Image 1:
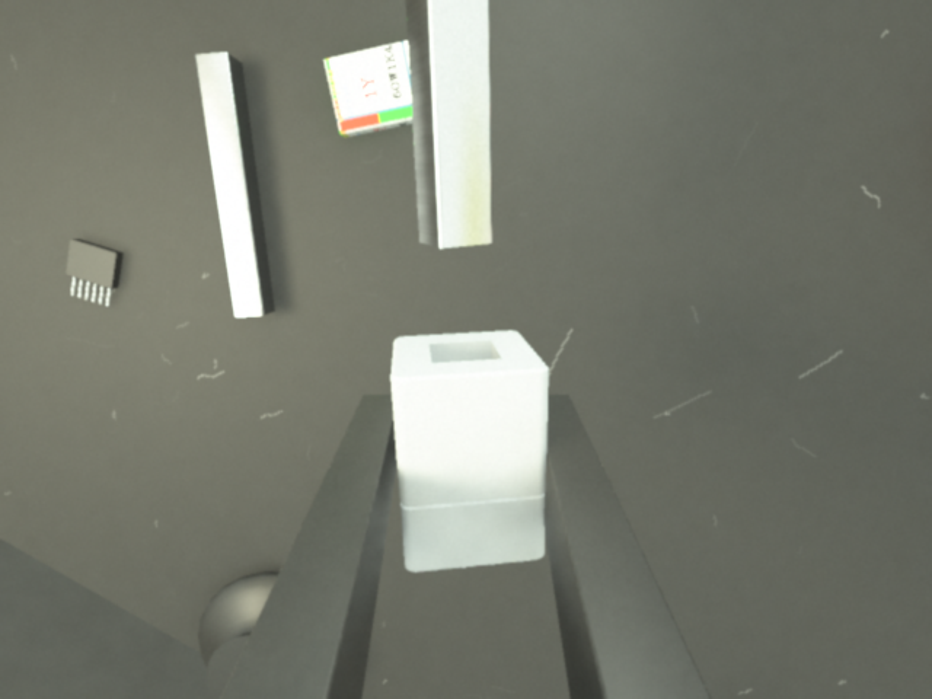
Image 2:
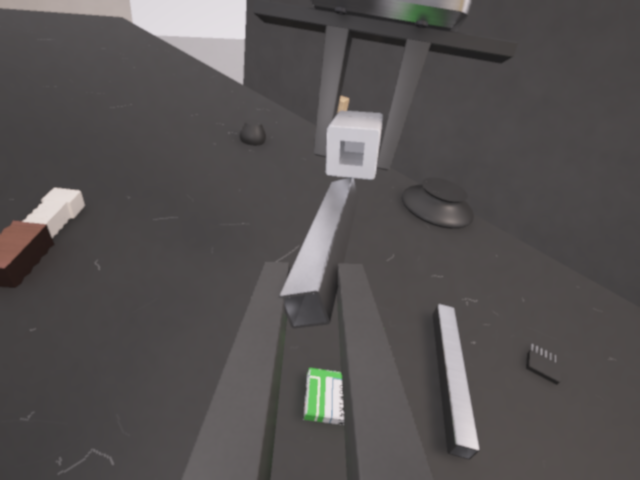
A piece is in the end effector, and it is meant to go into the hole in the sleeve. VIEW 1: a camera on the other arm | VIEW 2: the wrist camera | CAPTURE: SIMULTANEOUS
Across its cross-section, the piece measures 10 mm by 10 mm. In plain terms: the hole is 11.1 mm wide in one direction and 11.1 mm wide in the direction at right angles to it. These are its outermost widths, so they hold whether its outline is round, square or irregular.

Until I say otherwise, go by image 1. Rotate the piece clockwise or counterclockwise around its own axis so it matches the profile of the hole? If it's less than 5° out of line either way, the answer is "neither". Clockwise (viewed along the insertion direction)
clockwise

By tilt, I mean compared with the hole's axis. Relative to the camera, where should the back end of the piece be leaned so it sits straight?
Away from the camera

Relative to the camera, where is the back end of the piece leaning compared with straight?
Toward the camera

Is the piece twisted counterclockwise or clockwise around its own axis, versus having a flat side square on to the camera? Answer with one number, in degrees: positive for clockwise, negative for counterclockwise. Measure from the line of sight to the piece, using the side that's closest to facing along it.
-25

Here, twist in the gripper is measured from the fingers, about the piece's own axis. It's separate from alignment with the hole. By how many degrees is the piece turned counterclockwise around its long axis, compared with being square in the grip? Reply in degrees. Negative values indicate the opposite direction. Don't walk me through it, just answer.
19

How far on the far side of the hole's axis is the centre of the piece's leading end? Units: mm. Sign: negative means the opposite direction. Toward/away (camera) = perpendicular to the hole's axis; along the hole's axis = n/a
11.0

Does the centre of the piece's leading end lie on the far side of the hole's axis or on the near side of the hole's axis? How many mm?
far side, 11.0 mm
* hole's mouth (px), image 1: (463, 350)
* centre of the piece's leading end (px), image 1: (454, 242)
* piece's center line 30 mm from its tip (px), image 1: (448, 49)
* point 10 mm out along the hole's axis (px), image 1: (461, 291)
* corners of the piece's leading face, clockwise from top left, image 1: (418, 241), (467, 237), (493, 243), (440, 248)
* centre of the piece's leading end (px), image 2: (344, 190)
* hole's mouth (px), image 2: (351, 153)
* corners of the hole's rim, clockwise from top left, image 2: (340, 140), (364, 142), (362, 166), (338, 164)
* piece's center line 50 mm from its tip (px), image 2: (325, 248)
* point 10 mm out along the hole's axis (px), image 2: (349, 160)
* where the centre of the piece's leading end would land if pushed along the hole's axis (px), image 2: (349, 176)
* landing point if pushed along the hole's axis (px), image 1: (458, 334)
